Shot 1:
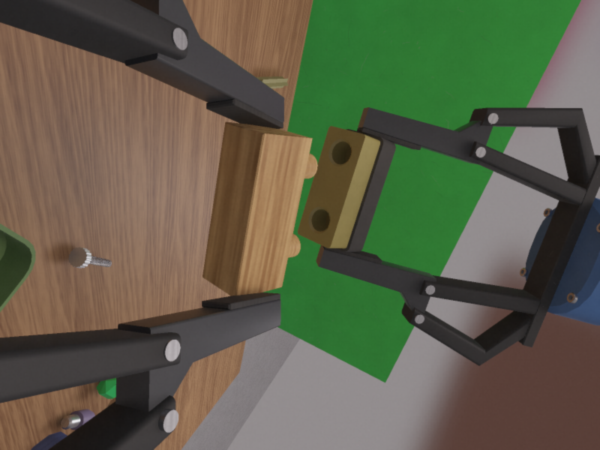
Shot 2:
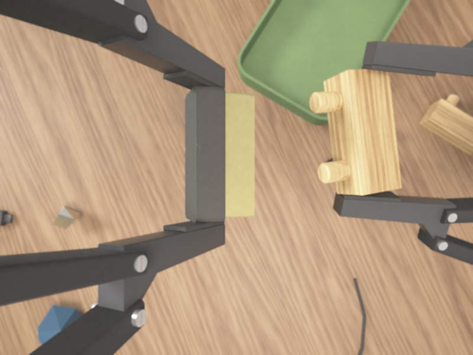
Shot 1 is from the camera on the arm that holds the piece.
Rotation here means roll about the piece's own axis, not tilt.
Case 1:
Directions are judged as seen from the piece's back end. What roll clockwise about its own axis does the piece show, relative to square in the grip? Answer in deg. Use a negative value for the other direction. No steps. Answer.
+19.9
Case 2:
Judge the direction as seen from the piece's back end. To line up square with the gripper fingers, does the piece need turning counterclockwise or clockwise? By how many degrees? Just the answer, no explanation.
19.9° counterclockwise
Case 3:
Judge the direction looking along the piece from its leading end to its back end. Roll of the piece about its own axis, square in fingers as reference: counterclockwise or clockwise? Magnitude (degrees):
19.9° counterclockwise
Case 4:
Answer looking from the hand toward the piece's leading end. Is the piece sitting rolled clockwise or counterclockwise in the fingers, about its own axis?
Clockwise
